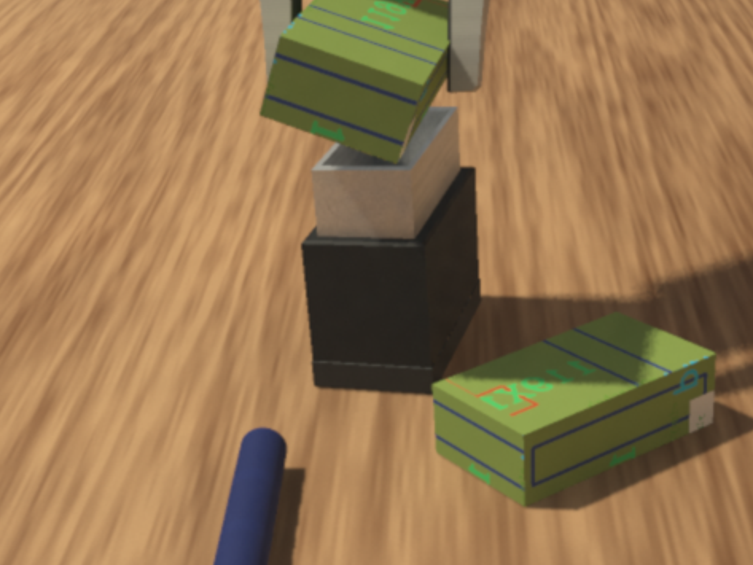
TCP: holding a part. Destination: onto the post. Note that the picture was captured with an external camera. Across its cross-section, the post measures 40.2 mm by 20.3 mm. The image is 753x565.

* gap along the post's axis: 15.8 mm
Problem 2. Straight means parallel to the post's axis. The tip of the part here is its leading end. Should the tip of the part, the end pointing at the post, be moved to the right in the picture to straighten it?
Yes
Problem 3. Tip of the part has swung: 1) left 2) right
1
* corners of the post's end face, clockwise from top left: [367, 107], [457, 106], [410, 170], [311, 169]
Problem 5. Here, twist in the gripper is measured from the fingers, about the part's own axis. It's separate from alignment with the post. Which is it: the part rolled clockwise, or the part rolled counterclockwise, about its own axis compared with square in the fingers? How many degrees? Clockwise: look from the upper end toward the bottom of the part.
0 degrees
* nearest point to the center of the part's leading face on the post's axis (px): [382, 61]
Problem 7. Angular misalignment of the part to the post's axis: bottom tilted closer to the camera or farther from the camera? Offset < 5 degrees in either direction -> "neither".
farther
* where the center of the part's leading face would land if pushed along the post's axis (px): [363, 177]
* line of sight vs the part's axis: 68 degrees
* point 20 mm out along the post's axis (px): [381, 40]
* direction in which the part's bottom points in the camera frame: [-0.21, 0.77, 0.60]
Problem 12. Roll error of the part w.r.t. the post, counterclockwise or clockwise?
counterclockwise
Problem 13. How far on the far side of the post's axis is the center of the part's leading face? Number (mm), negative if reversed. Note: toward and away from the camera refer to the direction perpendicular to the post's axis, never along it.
-23.5
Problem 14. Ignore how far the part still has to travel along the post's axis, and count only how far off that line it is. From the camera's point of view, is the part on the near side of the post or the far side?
The near side.
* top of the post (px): [387, 137]
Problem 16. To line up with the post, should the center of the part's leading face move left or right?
right
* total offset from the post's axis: 24.0 mm
